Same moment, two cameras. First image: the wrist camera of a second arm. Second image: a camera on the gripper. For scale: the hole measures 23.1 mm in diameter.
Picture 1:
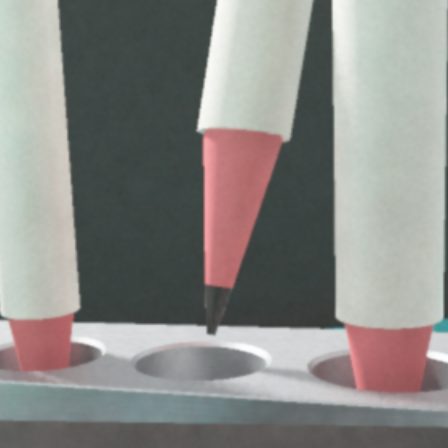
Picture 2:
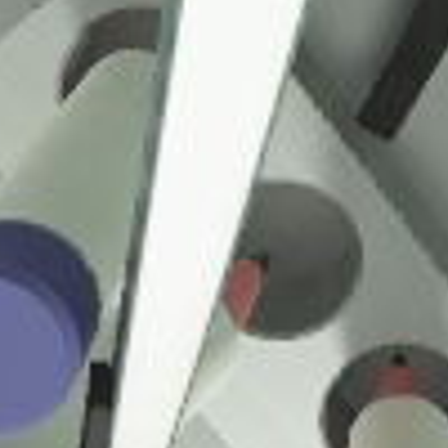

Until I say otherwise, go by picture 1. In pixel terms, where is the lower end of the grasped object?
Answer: (211, 334)

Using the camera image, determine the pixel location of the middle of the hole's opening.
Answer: (199, 359)

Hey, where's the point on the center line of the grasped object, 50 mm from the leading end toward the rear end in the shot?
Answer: (256, 49)

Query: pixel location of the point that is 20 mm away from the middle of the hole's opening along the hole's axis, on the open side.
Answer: (194, 249)

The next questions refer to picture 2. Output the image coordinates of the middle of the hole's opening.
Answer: (277, 260)

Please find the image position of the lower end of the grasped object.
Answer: (266, 257)

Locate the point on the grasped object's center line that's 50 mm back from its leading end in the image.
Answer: (132, 381)

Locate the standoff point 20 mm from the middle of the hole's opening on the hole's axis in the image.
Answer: (269, 305)

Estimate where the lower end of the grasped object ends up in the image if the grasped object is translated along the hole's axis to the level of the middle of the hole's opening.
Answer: (267, 248)

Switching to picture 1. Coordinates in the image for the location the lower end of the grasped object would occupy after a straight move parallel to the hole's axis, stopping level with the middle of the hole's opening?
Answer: (212, 360)

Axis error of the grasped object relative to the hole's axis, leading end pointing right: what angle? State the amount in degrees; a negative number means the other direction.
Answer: -11

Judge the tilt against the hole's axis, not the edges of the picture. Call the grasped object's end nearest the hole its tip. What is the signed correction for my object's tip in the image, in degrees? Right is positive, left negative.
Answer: 11°

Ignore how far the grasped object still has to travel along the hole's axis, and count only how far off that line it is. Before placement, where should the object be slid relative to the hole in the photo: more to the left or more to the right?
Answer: It should be slid more to the left.

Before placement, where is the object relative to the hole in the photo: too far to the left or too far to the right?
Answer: It's too far to the right.

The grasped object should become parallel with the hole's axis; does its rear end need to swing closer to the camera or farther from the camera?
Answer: closer

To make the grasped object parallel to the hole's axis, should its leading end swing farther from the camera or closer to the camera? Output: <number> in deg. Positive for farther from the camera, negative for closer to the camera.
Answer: 9

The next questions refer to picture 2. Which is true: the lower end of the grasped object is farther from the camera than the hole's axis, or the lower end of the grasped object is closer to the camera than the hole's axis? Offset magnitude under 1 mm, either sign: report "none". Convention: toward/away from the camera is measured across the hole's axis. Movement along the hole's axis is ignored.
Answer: closer

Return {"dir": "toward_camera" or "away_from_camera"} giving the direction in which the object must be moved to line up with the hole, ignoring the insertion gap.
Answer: {"dir": "away_from_camera"}
